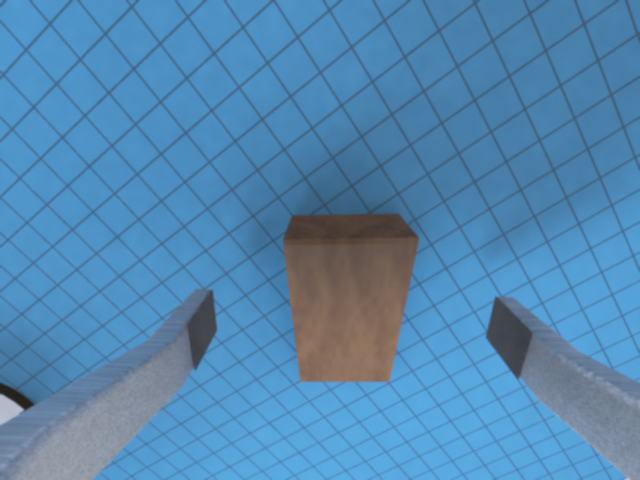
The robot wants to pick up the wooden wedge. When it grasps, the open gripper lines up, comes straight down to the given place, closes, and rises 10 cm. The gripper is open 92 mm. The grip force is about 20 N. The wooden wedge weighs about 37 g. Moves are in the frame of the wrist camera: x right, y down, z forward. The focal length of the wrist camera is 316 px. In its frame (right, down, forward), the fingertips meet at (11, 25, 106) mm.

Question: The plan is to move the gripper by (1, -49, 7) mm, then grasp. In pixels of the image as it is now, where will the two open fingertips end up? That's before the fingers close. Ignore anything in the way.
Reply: (224, 170) and (482, 175)

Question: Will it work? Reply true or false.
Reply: false

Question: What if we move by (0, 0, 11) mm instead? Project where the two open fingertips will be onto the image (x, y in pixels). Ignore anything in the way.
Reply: (225, 303) and (473, 310)

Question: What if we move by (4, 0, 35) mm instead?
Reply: (250, 293) and (457, 298)
